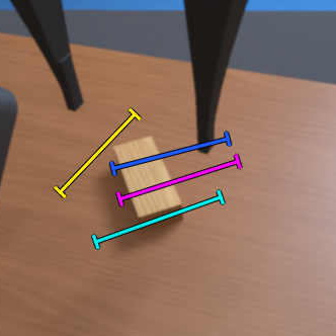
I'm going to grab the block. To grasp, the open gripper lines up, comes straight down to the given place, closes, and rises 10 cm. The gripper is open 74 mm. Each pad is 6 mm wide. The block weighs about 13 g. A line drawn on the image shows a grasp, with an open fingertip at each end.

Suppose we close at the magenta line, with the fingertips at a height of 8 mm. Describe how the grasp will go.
It's held firmly, and lifts cleanly.
